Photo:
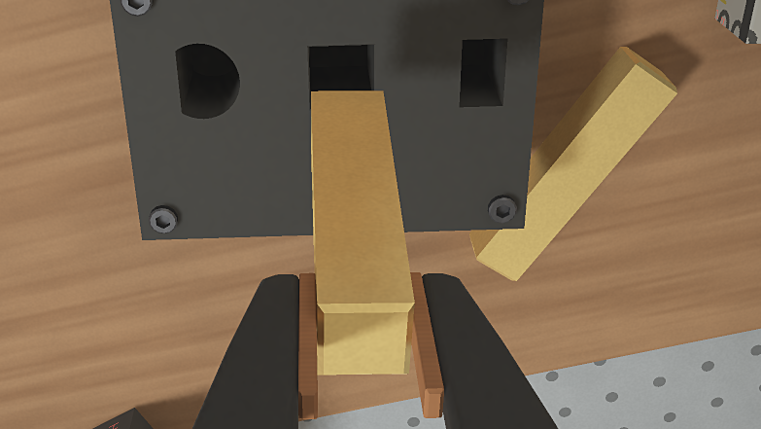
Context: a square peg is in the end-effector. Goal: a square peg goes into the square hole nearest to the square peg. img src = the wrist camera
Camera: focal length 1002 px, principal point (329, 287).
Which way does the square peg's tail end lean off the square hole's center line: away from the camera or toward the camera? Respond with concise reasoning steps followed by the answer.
If it were straight, the square peg would be seen about 22° from end-on
It's seen about 29° from end-on
Its tail end leans 29 - 22 = 7° away from the camera, so its tip points toward the camera
So: away
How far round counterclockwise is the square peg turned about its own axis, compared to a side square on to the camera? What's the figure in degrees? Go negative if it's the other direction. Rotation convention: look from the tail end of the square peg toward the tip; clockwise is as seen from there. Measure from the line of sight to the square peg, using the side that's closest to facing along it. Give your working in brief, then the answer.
Across its tip, its midline runs from (315, 120) to (376, 120)
Square to the camera, that would run from (316, 123) to (376, 117)
So it's rolled about 5° clockwise
So: -5
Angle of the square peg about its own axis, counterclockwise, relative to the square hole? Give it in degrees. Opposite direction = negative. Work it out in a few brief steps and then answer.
Across its tip, its midline runs from (315, 120) to (376, 120)
Matched to the square hole, that would run from (315, 121) to (376, 119)
So it's rolled about 2° clockwise
So: -2
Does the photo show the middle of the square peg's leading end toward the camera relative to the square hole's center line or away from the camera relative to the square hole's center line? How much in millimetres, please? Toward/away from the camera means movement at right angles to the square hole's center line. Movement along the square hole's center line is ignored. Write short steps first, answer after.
Tip at (346, 120), square hole at (342, 77)
Gap along the axis ≈ 24.1 mm
Pushed straight in, it lands at (342, 77)
Its miss has a component of 0.6 px toward the camera
Scale that way ≈ 4.66 px/mm
Offset = 0.6 / 4.66 = 0.1 mm
So: toward, 0.1 mm
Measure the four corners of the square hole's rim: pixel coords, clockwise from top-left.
(308, 46), (374, 44), (374, 107), (310, 109)
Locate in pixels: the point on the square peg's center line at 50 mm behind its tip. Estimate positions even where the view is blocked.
(360, 288)
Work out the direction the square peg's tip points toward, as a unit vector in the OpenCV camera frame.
[-0.03, -0.62, 0.78]
